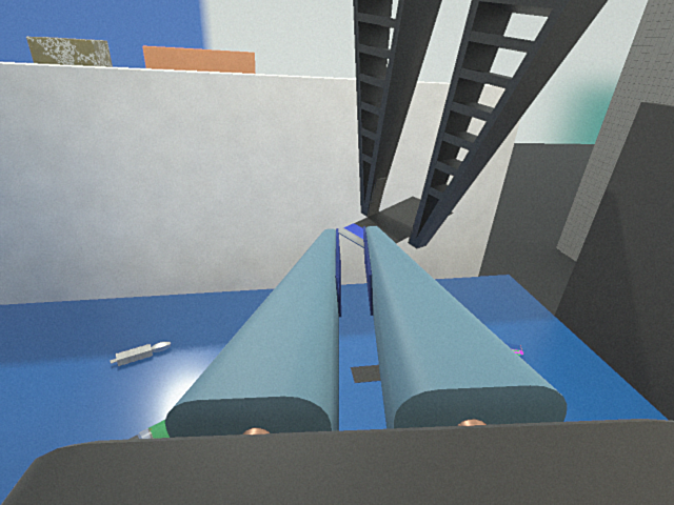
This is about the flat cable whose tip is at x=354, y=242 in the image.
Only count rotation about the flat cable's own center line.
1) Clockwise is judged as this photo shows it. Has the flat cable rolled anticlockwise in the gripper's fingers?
Yes
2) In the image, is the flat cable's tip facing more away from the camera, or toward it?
Toward
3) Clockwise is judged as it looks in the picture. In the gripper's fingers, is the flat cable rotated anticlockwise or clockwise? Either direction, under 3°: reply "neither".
Anticlockwise
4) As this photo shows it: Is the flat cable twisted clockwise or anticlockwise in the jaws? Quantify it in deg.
Anticlockwise, 6°
